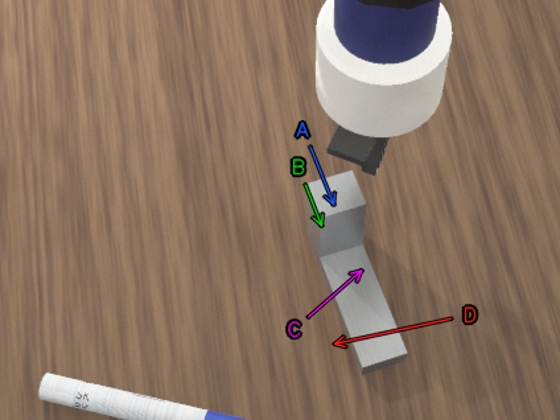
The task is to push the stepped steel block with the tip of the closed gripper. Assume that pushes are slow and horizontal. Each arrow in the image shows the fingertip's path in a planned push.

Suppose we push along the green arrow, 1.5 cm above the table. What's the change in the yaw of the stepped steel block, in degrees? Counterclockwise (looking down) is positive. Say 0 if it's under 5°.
0
